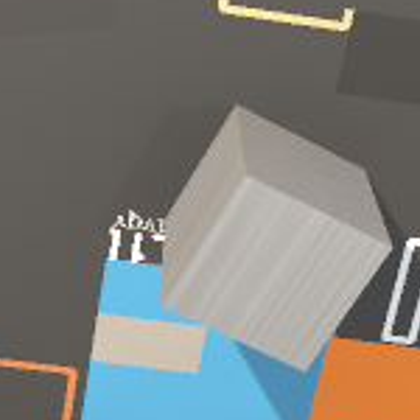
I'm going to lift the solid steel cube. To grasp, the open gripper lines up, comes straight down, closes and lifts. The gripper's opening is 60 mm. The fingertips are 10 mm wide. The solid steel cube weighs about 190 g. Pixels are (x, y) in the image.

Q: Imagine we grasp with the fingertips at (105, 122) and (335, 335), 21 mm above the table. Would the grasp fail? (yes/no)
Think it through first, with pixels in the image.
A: Way in: clear.
The fingers overlap it by 8 mm from their tips.
Width at the pads: 30 mm
Once gripped, the pads press on it about 5° from head-on.
Weight: about 190 g
Center of mass: (269, 233), 3 mm horizontally from the middle of where it's gripped
The pads can hold that.
Answer: no
